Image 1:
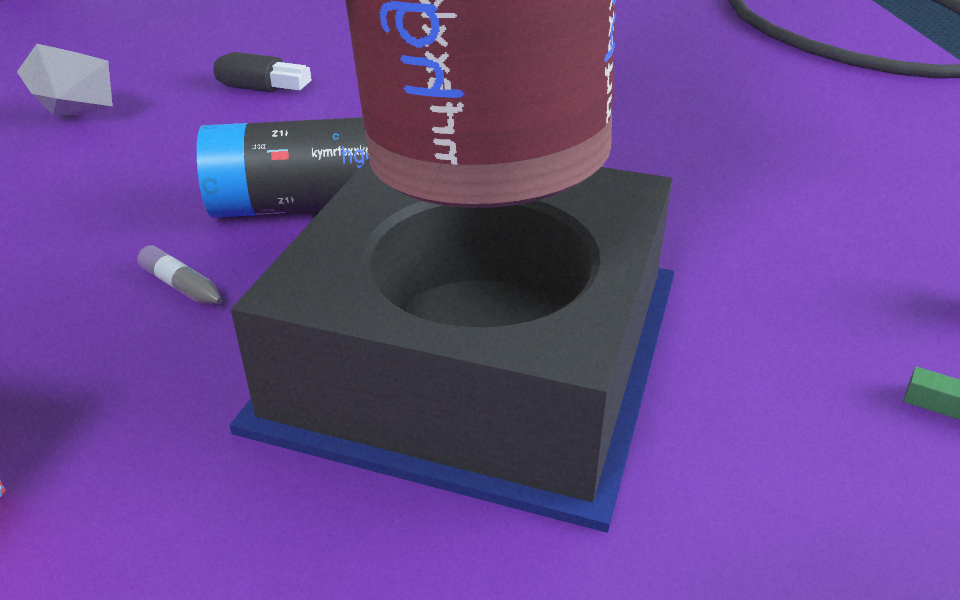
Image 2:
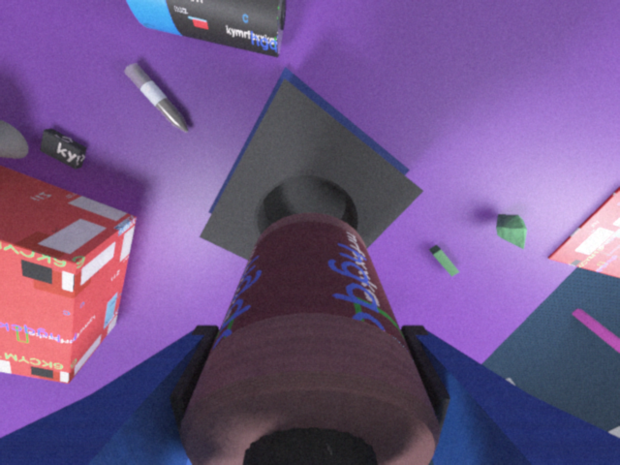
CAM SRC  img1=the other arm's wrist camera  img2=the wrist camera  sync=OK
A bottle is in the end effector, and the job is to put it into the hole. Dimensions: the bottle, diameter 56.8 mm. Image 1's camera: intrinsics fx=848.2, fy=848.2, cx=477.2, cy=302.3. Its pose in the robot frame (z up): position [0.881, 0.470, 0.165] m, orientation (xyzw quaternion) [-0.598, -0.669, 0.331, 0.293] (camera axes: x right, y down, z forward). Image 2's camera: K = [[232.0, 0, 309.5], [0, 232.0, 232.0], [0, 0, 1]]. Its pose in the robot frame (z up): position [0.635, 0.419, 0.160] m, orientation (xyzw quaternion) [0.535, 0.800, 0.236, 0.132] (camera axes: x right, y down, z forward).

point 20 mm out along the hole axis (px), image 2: [307, 245]
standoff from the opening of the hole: 30.5 mm
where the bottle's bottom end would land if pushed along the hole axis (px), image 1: [489, 260]
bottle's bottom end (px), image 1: [489, 154]
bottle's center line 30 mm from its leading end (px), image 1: [482, 27]
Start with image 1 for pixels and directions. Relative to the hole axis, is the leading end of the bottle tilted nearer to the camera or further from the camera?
nearer
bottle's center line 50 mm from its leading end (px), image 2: [310, 359]
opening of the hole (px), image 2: [306, 226]
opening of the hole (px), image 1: [480, 252]
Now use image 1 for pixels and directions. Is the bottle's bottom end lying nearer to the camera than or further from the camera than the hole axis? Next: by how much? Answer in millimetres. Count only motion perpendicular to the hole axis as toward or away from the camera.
nearer, 3.6 mm
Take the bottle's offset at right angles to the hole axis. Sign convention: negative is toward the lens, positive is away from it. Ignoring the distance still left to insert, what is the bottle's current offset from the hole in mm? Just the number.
-3.6
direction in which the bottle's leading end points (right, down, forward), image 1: [0.06, 0.82, 0.57]
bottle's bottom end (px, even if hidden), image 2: [310, 264]
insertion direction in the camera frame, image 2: [-0.04, -0.52, 0.85]
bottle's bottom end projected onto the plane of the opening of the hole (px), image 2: [307, 232]
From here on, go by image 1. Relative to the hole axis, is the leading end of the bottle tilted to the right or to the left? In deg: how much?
right, 3°
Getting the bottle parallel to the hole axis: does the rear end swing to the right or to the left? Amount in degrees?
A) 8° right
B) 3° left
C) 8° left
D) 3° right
D
